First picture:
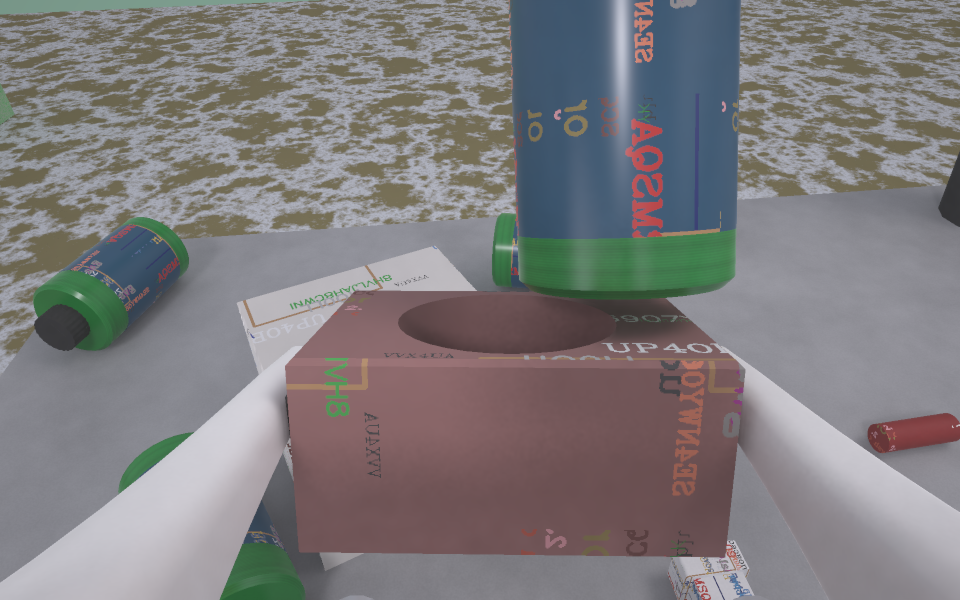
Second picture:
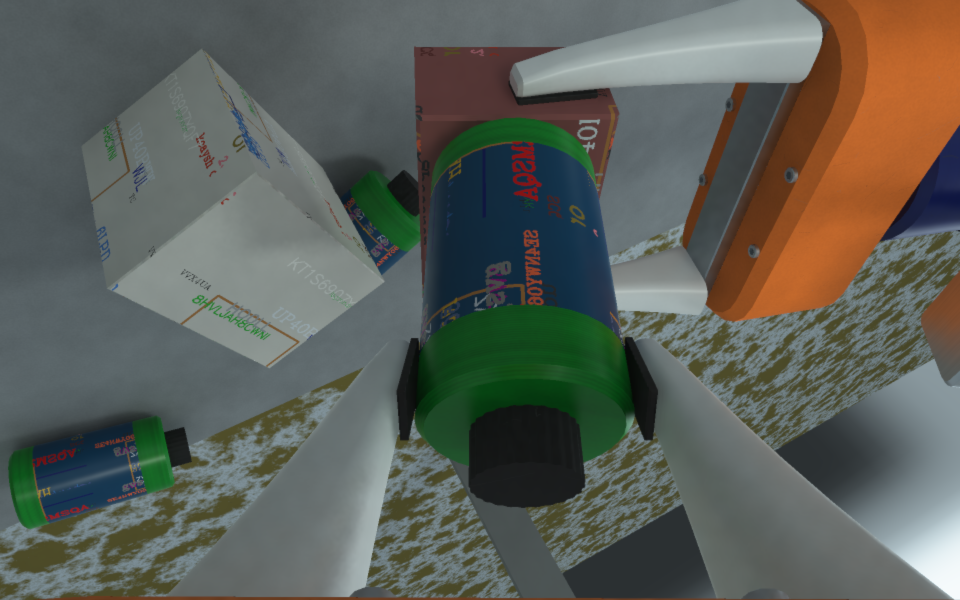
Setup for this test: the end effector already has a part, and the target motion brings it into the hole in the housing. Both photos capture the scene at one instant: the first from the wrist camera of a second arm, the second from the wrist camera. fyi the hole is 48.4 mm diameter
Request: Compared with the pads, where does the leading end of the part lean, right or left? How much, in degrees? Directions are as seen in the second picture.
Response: Left, 0.5°
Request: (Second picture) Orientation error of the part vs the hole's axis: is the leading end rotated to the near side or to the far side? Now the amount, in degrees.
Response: Near side, 1.9°
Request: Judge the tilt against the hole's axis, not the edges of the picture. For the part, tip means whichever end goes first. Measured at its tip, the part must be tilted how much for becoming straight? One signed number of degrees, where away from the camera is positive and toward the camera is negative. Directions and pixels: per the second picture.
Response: +1.9°
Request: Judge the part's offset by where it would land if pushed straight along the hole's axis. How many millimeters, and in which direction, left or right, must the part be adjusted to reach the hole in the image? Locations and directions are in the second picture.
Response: 3.5 mm, left
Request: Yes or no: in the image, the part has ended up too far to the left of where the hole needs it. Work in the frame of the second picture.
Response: No
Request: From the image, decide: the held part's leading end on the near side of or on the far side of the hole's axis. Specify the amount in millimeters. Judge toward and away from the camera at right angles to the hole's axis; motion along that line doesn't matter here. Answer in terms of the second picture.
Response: Near side, 25.9 mm
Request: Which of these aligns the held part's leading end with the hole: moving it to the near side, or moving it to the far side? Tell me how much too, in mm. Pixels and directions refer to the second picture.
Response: Far side, 25.9 mm
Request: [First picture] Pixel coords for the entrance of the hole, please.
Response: (506, 319)
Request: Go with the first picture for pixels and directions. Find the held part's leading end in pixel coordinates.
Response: (623, 283)
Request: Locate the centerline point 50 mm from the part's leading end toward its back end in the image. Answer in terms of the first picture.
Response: (620, 49)
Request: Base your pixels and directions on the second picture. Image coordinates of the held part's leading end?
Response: (512, 181)
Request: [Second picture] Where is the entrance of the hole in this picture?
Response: (508, 229)
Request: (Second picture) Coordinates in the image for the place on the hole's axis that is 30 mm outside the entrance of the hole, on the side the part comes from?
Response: (520, 298)
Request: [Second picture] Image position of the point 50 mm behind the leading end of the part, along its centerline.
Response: (519, 320)
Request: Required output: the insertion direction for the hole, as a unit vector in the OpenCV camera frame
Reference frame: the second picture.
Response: [-0.08, -0.75, 0.66]
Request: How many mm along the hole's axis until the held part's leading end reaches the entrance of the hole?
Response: 7.9 mm
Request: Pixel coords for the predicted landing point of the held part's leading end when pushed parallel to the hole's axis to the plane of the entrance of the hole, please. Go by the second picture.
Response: (509, 164)
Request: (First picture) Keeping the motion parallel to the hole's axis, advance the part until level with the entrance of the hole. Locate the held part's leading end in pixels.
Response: (621, 317)
